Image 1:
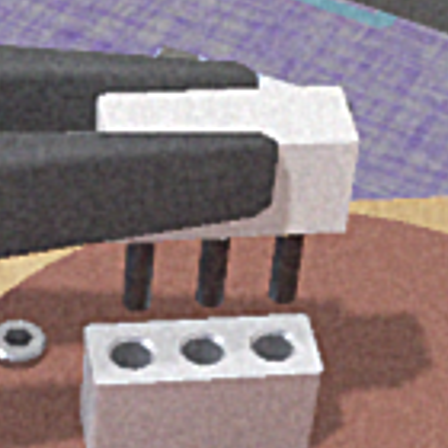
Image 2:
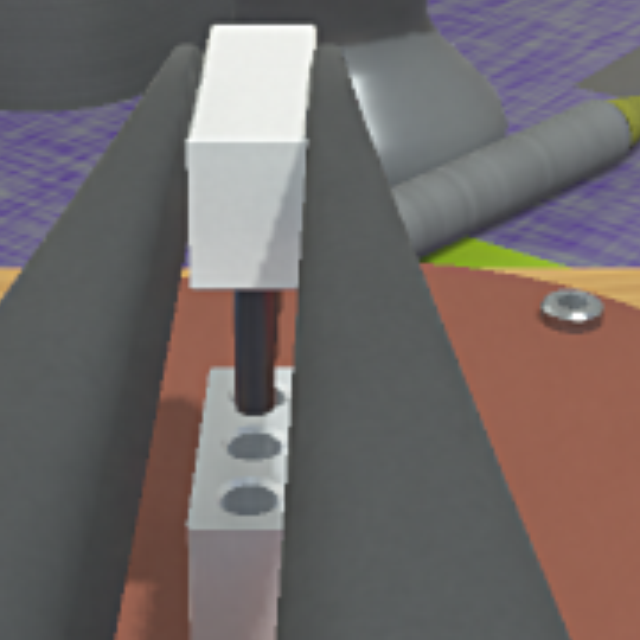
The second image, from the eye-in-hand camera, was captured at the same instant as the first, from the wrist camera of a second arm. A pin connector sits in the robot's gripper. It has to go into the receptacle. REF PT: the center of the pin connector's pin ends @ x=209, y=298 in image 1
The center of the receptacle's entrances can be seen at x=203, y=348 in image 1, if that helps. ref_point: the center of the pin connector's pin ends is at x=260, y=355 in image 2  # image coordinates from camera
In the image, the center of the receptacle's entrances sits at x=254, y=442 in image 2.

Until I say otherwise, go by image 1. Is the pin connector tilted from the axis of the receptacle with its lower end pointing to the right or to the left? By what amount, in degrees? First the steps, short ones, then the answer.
Lower end at x=209, y=298
20 mm back along its center line: x=224, y=153
If it were straight, that would be at x=226, y=153
The difference has a component of 1.3 px to the left
At about 9.86 px/mm, that's 1.3 / 9.86 = 0.1 mm
Its upper end leans asin(0.1 / 20) = 0° that way
=> 0 degrees

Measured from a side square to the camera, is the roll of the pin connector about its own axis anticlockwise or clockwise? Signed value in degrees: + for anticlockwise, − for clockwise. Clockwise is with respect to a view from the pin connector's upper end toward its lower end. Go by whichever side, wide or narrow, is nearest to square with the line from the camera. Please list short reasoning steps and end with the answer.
Across its lower end, its midline runs from x=123, y=303 to x=294, y=293
Square to the camera, that would run from x=122, y=289 to x=296, y=307
So it's rolled about 13° anticlockwise
=> +13
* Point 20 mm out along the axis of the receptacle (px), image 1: x=218, y=210
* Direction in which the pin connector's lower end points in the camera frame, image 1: [-0.07, 0.71, 0.70]
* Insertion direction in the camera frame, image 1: [-0.08, 0.71, 0.70]
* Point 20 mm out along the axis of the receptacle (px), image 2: x=251, y=223
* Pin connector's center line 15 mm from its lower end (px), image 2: x=257, y=188
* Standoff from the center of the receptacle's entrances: 8.1 mm
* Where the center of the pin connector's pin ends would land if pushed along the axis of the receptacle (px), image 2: x=261, y=442
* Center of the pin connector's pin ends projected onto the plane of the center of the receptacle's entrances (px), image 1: x=203, y=352

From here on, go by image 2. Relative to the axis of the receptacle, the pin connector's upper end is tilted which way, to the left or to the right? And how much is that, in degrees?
0 degrees
